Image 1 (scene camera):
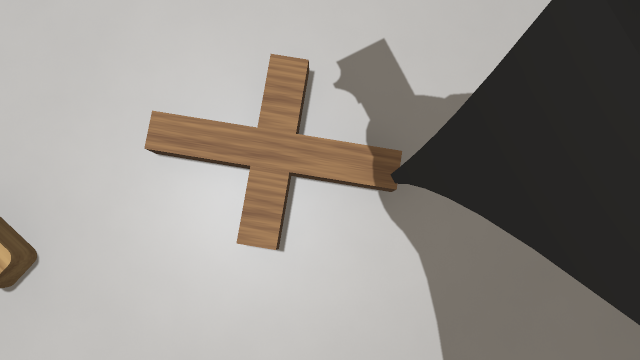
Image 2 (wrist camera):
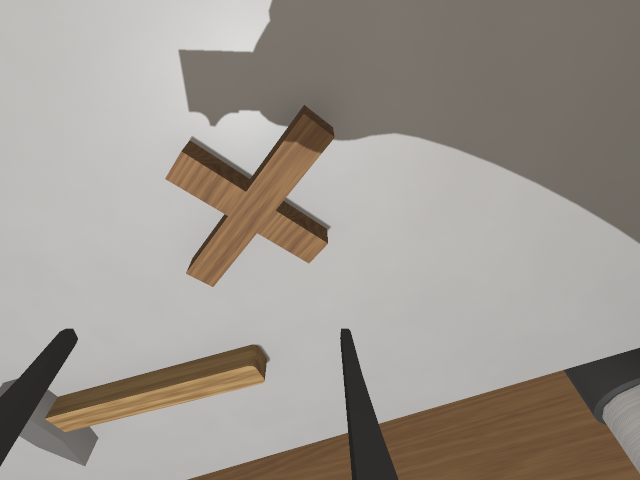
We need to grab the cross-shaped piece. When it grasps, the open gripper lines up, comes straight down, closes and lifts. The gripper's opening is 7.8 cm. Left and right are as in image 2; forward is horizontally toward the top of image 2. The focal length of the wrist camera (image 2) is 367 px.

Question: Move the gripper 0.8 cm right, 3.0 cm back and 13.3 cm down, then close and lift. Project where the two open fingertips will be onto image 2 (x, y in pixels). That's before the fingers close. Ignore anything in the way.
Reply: (214, 203) and (335, 204)

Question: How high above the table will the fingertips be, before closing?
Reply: 0.3 cm

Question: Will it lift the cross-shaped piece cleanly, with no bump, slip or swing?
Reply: Yes
